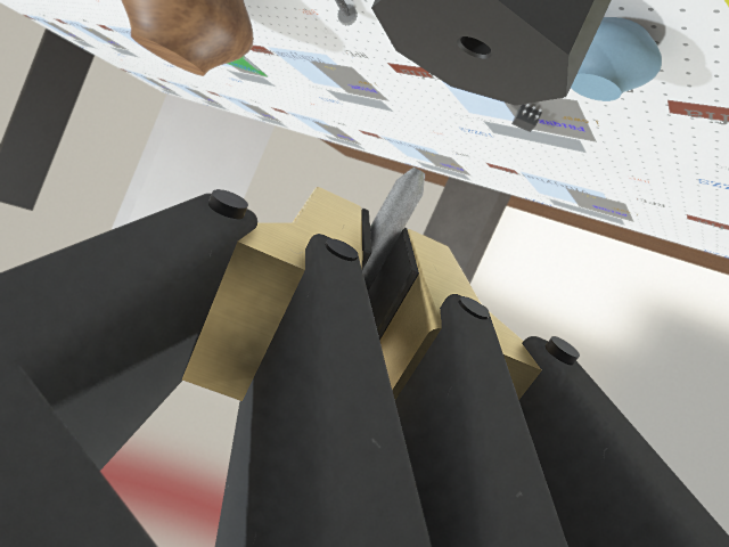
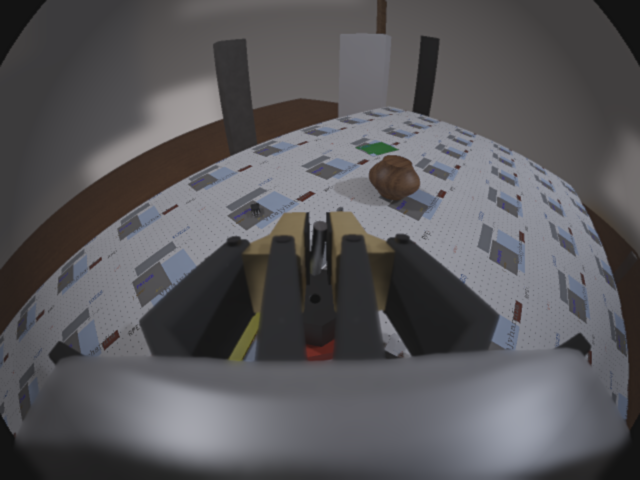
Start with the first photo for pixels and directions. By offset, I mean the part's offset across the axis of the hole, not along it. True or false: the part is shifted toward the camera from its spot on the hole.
True
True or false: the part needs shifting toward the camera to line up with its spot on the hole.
False
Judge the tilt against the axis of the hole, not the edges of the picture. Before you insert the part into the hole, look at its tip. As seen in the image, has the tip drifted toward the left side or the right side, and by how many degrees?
The right side, 5.5 degrees
